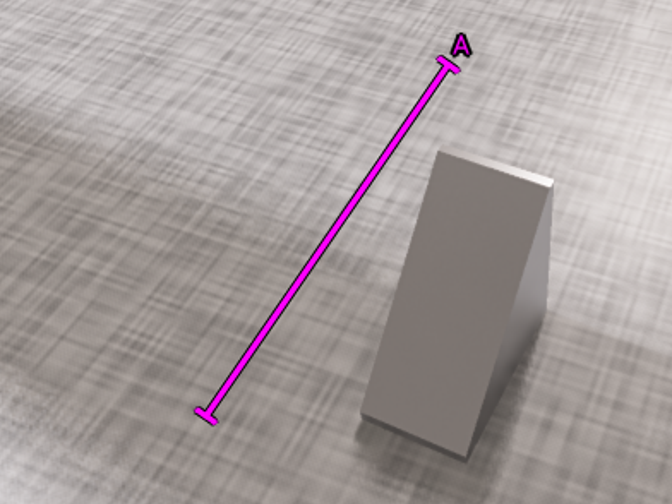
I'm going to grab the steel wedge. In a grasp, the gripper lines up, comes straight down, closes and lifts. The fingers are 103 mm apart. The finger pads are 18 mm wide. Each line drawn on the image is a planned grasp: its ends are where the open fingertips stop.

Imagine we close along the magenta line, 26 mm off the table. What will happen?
The fingers miss it, and close on air.
